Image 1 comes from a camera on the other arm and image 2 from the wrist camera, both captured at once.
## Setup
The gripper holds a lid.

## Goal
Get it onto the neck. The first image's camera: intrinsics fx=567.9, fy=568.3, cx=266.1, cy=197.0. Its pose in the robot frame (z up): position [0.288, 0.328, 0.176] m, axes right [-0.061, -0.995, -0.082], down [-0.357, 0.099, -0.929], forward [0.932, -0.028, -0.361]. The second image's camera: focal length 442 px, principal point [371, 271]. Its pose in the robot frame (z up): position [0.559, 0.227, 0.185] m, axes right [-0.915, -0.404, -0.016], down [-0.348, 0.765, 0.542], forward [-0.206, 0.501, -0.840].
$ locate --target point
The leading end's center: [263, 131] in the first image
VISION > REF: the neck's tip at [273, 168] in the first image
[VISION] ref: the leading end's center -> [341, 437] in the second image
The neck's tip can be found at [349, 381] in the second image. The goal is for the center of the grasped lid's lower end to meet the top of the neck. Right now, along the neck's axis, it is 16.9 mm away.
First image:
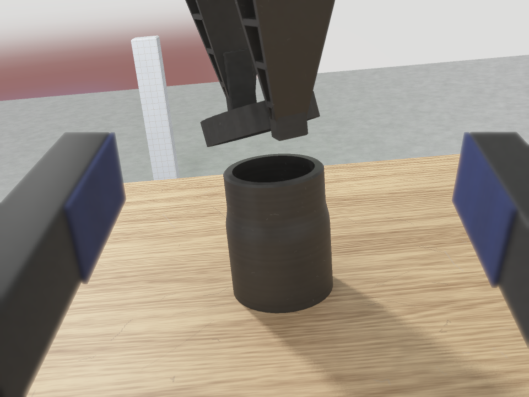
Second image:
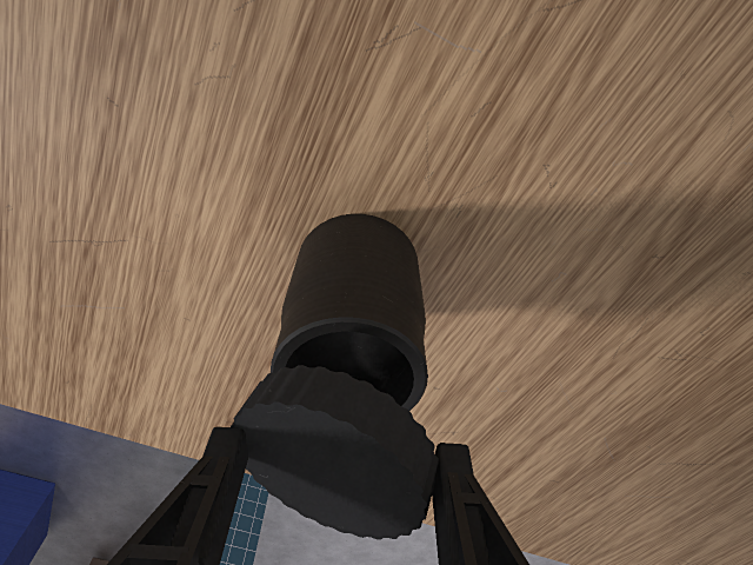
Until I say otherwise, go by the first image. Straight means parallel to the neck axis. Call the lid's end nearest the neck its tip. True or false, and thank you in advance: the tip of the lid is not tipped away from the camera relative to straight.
True
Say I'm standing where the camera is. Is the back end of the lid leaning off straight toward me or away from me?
Away
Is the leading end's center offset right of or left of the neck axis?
left
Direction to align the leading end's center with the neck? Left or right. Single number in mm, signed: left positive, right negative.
-2.9
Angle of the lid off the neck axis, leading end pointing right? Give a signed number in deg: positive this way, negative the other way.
+10
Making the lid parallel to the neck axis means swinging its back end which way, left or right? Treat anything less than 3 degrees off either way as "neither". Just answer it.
right
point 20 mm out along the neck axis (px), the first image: [269, 124]
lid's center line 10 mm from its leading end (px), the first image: [257, 109]
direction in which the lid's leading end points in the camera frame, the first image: [0.26, 0.96, 0.09]
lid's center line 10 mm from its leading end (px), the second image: [324, 472]
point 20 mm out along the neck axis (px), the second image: [344, 441]
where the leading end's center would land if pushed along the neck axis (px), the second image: [345, 387]
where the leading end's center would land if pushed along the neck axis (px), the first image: [266, 168]
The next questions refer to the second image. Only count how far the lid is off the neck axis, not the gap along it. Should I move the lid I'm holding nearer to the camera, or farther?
I should move it nearer.
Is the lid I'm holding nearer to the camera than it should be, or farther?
It's farther than it should be.
